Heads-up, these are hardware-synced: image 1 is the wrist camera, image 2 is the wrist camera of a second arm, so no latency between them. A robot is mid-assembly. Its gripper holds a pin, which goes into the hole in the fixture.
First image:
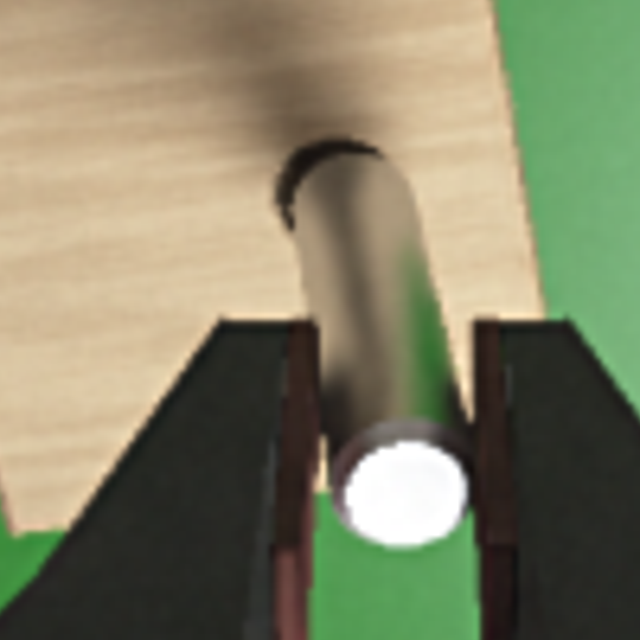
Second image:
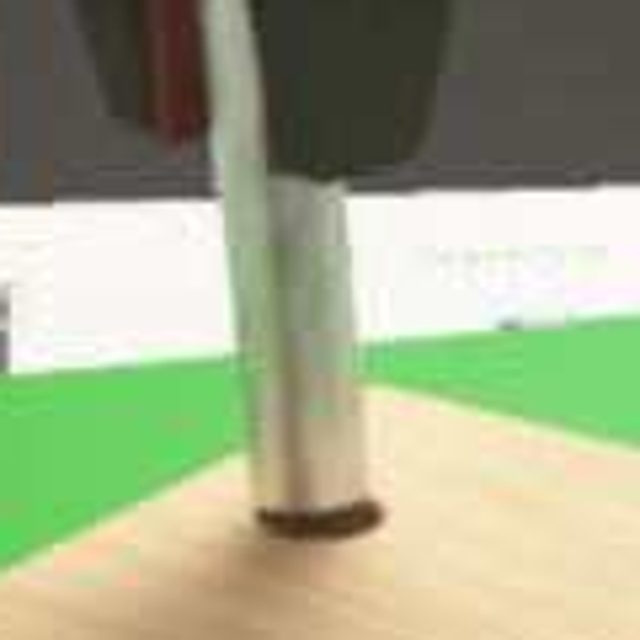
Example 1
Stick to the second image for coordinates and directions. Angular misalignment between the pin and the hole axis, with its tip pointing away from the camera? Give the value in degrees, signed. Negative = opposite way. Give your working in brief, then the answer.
Tip at [312, 504]
20 mm back along its center line: [291, 293]
If it were straight, that would be at [307, 297]
The difference has a component of 5.0 px away from the camera
At about 3.57 px/mm, that's 5.0 / 3.57 = 1.4 mm
Its back end leans asin(1.4 / 20) = 4° that way, so its tip points towards the camera
Answer: -4

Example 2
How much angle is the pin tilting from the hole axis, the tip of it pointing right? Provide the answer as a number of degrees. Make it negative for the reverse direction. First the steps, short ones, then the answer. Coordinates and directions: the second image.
Tip at [312, 504]
20 mm back along its center line: [291, 293]
If it were straight, that would be at [307, 297]
The difference has a component of 15.4 px left
At about 11.37 px/mm, that's 15.4 / 11.37 = 1.4 mm
Its back end leans asin(1.4 / 20) = 4° that way, so its tip points right
Answer: 4

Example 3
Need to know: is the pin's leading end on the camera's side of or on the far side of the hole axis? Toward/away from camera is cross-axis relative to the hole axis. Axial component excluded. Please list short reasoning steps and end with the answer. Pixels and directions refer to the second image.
The second image: tip at [312, 504], hole at [322, 513]
The first image: tip at [352, 201], hole at [338, 199]
Let g be the gap along the axis, d the offset away from the second image's camera, and s the offset to the right in the second image
s ≈ -0.9 mm
In the second image it looks 0.9 mm out along the axis: 0.91 g + 0.41 d = 0.9
In the first image it looks 1.3 mm across the axis (right is positive): 0.77 d - 0.64 s = 1.3
Solving: g = 0.6 mm, d = 0.9 mm
Answer: far side

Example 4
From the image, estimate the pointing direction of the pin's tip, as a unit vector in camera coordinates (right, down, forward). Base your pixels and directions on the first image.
[-0.10, -0.44, 0.89]

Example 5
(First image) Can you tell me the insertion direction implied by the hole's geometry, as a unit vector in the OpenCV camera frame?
[0.00, -0.45, 0.90]

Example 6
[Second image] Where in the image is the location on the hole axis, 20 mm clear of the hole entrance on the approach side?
[318, 306]

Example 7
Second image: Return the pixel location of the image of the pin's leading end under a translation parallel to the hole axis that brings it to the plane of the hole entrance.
[312, 509]

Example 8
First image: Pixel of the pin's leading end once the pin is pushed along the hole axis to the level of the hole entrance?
[353, 199]
